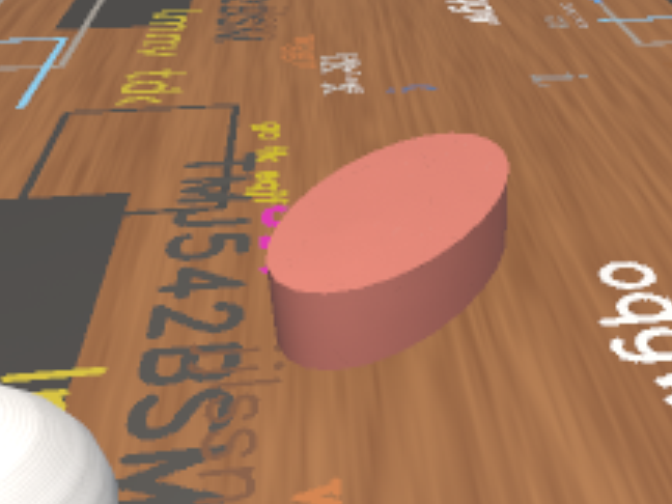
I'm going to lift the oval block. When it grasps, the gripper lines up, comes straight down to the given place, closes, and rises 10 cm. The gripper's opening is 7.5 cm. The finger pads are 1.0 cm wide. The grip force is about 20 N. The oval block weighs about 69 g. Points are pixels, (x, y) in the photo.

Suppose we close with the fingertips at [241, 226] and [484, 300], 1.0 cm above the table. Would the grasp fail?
No
